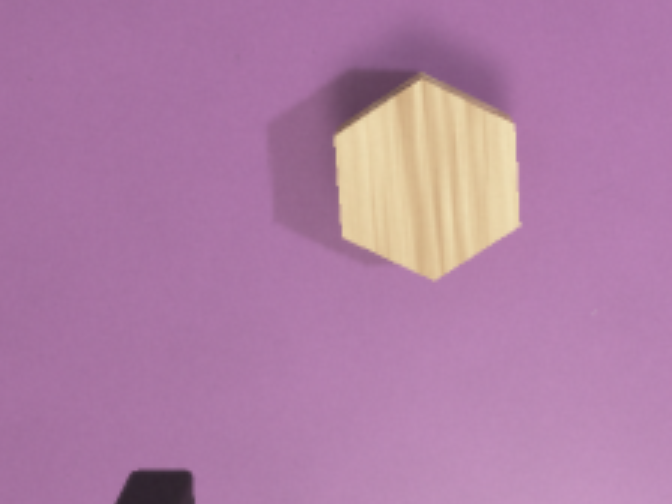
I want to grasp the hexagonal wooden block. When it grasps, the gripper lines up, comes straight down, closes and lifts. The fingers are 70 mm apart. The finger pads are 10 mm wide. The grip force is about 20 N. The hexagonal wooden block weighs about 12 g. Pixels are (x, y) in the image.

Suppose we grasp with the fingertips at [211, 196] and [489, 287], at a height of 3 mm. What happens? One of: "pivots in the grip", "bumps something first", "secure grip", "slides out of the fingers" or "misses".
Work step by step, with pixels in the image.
Way in: clear.
The fingers overlap it by 11 mm from their tips.
They meet a corner or a slope.
That's too steep for friction to hold.
Answer: slides out of the fingers
